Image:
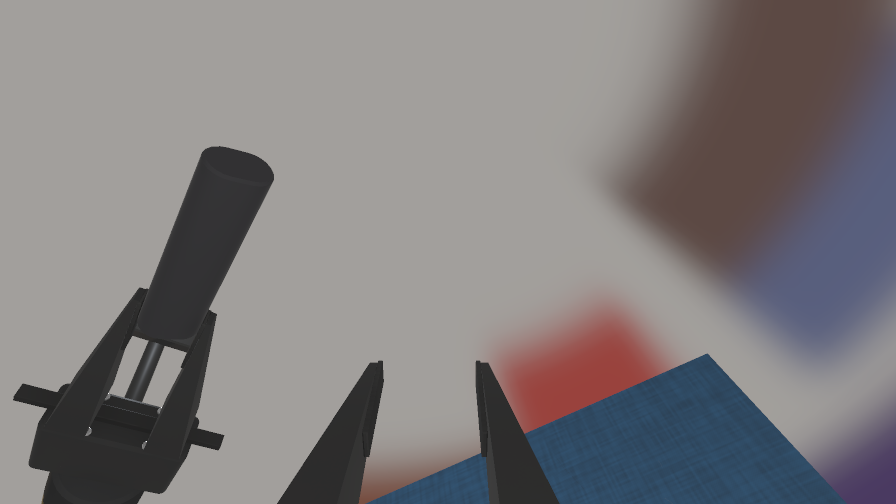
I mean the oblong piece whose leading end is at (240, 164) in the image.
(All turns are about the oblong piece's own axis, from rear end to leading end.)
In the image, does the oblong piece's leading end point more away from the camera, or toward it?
toward
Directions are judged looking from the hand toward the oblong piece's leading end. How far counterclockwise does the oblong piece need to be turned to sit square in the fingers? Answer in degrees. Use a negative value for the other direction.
21
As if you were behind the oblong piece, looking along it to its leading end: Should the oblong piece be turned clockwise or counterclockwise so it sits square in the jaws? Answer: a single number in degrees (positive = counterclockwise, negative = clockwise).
21
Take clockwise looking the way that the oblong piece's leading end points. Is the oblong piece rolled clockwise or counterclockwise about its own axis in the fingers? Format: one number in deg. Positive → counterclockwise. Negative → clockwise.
-21
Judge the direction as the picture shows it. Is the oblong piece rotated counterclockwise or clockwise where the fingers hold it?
counterclockwise
